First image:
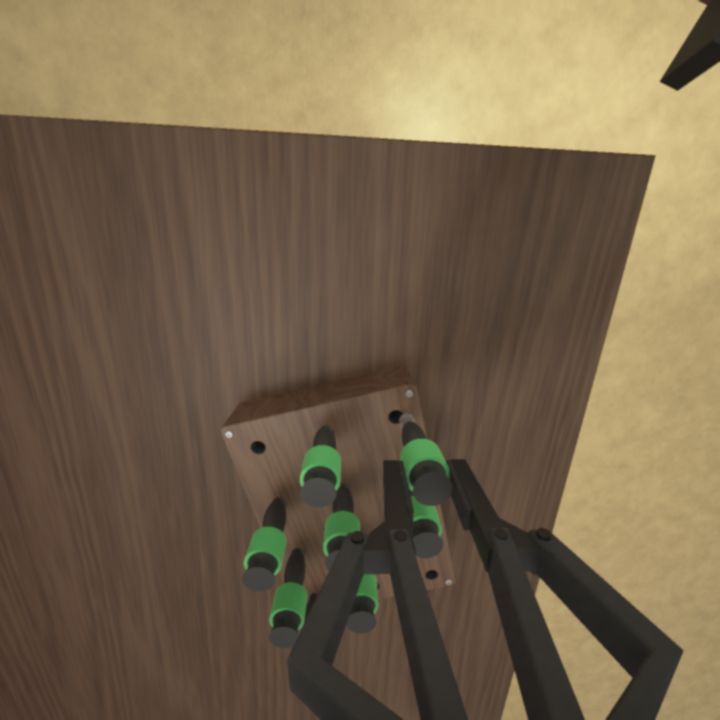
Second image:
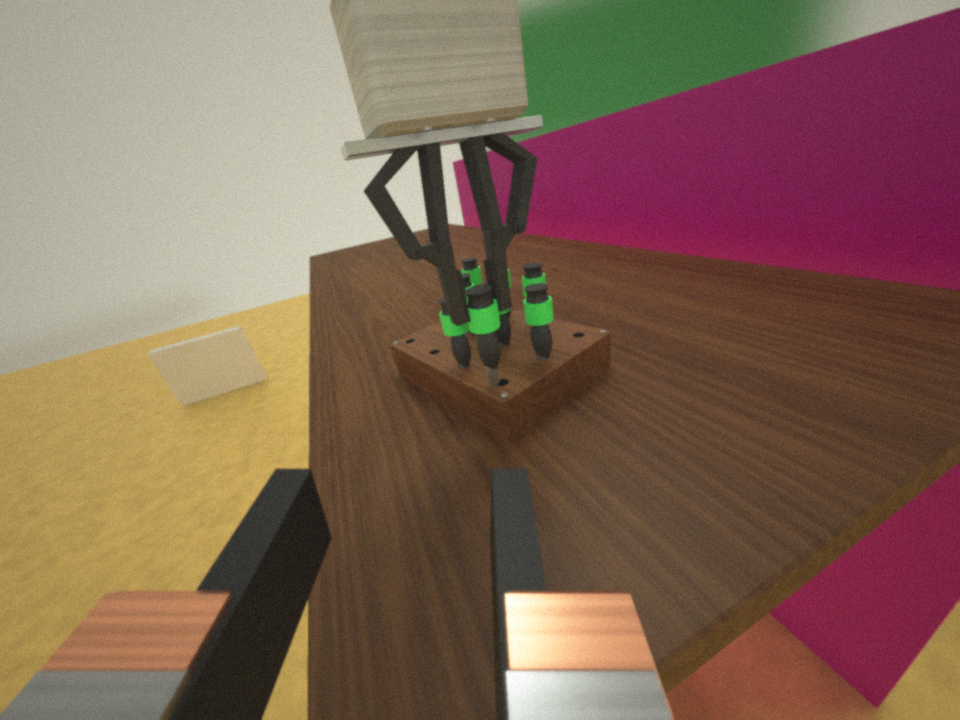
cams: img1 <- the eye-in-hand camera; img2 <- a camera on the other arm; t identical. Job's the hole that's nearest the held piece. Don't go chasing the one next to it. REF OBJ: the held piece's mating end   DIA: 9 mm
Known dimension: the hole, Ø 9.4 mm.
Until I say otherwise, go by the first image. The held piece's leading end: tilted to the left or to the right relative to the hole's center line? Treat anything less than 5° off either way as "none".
none

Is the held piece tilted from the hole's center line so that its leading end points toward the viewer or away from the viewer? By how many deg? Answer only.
2° away

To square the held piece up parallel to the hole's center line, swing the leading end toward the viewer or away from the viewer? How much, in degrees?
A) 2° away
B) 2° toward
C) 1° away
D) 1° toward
B

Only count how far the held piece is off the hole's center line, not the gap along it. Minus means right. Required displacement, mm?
5.7 mm

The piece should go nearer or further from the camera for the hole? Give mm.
Nearer, 1.8 mm.
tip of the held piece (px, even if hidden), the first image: (405, 417)
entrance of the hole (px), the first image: (395, 417)
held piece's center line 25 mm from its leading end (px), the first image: (412, 436)
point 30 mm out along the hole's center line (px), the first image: (402, 442)
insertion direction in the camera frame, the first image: [-0.02, -0.31, 0.95]
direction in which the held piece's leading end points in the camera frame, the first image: [-0.04, -0.27, 0.96]
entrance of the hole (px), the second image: (501, 382)
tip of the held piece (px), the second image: (494, 384)
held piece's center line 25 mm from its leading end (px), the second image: (489, 355)
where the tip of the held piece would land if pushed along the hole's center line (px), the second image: (494, 385)
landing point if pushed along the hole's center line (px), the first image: (405, 417)

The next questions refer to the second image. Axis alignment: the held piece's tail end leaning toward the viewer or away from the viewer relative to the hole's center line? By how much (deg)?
3° toward
